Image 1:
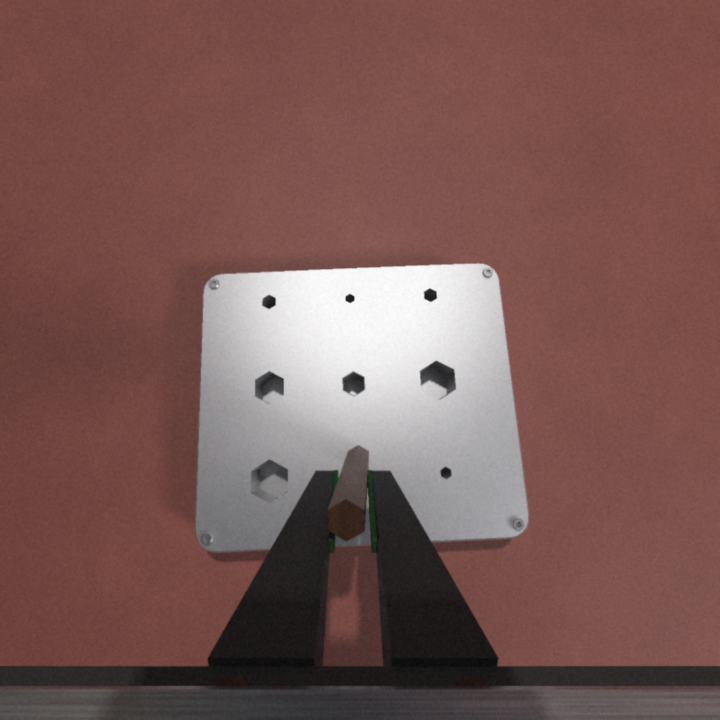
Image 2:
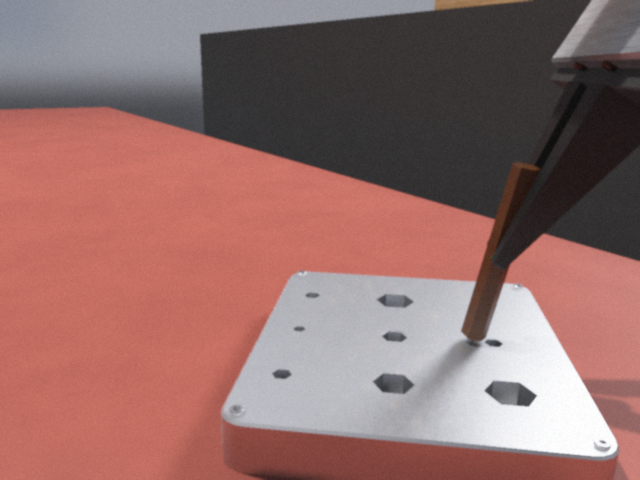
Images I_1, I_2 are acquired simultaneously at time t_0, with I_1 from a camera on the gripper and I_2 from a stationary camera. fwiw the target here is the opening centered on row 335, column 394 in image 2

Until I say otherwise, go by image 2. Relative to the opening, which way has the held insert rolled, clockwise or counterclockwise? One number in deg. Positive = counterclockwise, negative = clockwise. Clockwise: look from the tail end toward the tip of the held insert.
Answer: -3
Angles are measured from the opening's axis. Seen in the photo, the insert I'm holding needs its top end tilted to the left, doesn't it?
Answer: Yes
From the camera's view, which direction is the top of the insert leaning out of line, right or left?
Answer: Right
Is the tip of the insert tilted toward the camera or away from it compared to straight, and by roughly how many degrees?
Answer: Away from the camera, 3°
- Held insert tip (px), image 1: [358, 457]
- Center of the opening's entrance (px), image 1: [353, 383]
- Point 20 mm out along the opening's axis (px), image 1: [353, 376]
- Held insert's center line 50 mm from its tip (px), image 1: [350, 496]
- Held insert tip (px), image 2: [473, 334]
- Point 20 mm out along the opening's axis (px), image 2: [397, 288]
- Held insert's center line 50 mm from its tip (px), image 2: [511, 213]
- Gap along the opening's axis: 2.5 mm
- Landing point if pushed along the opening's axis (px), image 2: [472, 340]
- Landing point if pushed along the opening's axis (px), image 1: [358, 456]
